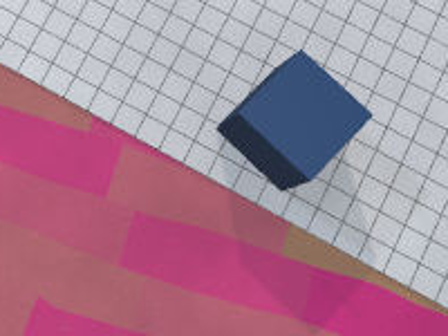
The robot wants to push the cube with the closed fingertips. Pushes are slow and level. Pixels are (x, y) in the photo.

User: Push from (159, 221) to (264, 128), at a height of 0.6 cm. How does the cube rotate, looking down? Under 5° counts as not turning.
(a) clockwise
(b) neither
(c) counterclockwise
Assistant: a
